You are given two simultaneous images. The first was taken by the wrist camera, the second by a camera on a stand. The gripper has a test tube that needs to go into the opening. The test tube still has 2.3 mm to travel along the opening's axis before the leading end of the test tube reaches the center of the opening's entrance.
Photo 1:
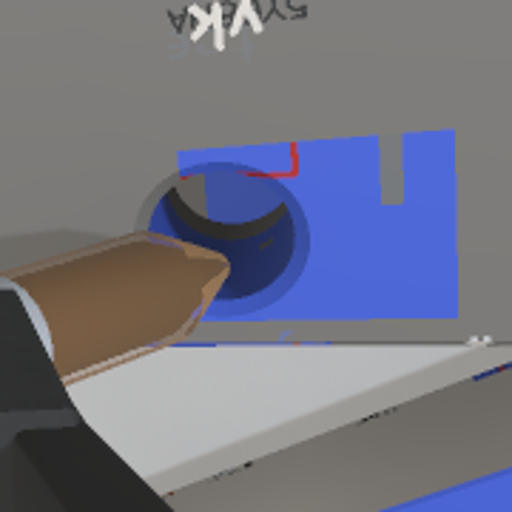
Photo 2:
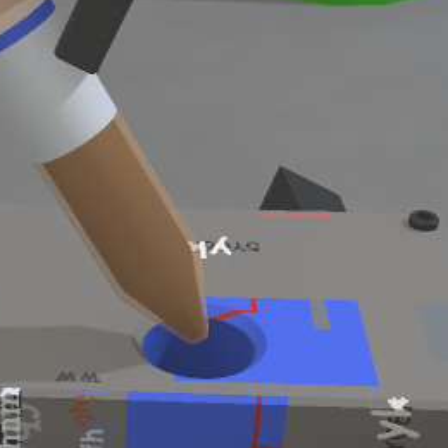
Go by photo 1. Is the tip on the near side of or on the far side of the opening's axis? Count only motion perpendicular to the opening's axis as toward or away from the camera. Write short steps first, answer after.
Photo 1: tip at [217, 266], opening at [219, 241]
Photo 2: tip at [198, 337], opening at [198, 338]
Let g be the gap along the axis, d the offset away from photo 1's camera, and s the offset to the right in photo 1
s ≈ 0.3 mm
In photo 1 it looks 3.5 mm out along the axis: 0.33 g + 0.94 d = 3.5
In photo 2 it looks 0.3 mm out along the axis: 0.82 g - 0.56 d - 0.08 s = 0.3
Solving: g = 2.4 mm, d = 2.9 mm
Answer: Far side
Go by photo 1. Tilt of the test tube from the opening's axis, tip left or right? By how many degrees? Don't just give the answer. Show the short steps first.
Tip at [217, 266]
30 mm back along its center line: [70, 316]
If it were straight, that would be at [201, 354]
The difference has a component of 137.7 px left
At about 8.62 px/mm, that's 137.7 / 8.62 = 16.0 mm
Its back end leans asin(16.0 / 30) = 32° that way, so its tip points right
Answer: Right, 32 degrees
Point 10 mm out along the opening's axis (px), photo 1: [214, 265]
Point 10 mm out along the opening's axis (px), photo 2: [202, 290]
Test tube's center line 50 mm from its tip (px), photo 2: [47, 91]
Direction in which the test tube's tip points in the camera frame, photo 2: [0.53, 0.77, 0.35]
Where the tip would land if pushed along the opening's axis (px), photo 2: [197, 348]
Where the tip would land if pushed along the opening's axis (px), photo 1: [218, 260]
